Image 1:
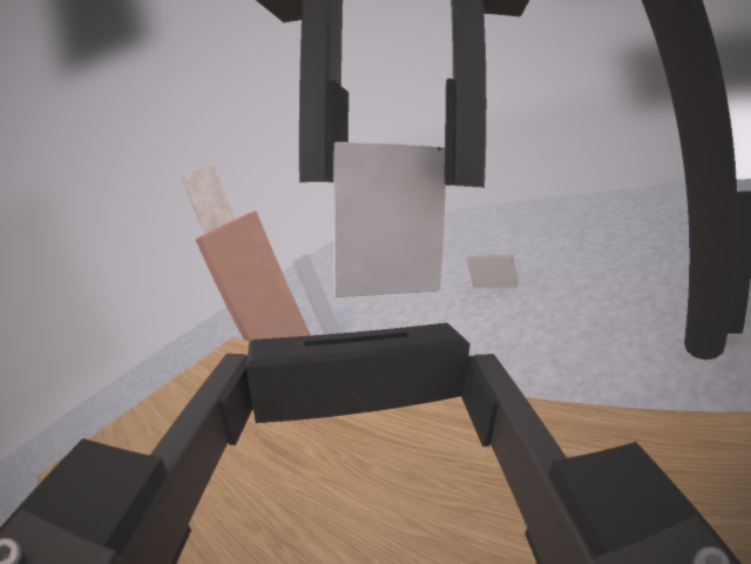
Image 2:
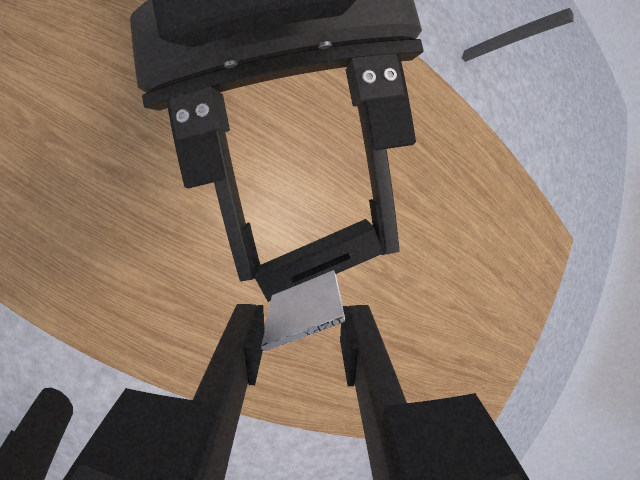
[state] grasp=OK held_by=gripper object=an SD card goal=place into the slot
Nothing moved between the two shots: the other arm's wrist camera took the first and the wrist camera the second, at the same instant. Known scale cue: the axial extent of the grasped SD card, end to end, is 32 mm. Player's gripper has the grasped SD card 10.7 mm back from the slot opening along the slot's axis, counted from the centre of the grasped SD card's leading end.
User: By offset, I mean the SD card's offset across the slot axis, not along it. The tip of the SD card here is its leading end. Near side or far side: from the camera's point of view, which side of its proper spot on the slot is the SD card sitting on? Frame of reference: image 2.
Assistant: Far side
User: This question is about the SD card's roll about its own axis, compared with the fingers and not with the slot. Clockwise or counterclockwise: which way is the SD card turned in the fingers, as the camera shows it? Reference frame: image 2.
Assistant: counterclockwise
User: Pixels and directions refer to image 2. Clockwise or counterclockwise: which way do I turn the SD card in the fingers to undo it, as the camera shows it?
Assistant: clockwise
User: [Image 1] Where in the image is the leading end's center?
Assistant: x=388, y=293
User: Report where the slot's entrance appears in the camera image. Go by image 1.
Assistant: x=358, y=339
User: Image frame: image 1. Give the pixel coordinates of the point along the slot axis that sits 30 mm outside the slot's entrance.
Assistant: x=358, y=205
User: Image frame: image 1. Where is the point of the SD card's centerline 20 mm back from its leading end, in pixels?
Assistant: x=391, y=201
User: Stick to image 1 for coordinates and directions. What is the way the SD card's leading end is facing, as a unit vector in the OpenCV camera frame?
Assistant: [-0.01, 0.97, 0.25]
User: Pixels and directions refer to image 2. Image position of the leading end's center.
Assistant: x=303, y=285
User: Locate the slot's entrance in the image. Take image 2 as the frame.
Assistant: x=320, y=268
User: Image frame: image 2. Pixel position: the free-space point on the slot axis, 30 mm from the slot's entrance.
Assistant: x=323, y=302
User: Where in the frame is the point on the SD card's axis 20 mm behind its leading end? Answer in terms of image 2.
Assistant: x=302, y=312
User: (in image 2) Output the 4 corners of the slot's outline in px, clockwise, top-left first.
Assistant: x=289, y=277, x=348, y=252, x=350, y=258, x=292, y=283
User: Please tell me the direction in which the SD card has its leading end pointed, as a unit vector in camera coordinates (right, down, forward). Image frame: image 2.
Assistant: [-0.01, -0.24, 0.97]
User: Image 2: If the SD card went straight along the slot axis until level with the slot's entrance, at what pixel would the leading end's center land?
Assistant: x=303, y=274
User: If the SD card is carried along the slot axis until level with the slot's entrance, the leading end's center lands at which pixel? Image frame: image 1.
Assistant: x=386, y=336
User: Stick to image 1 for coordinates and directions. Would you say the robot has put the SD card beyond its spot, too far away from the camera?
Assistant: Yes
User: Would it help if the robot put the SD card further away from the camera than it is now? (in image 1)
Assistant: No
